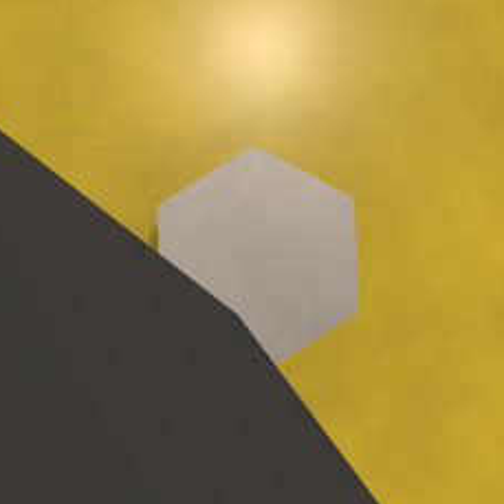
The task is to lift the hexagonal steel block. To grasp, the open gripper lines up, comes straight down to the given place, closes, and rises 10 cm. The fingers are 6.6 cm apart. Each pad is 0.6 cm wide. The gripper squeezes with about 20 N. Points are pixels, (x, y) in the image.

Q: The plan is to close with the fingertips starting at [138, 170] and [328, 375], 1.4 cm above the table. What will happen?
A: It's held firmly, and lifts cleanly.
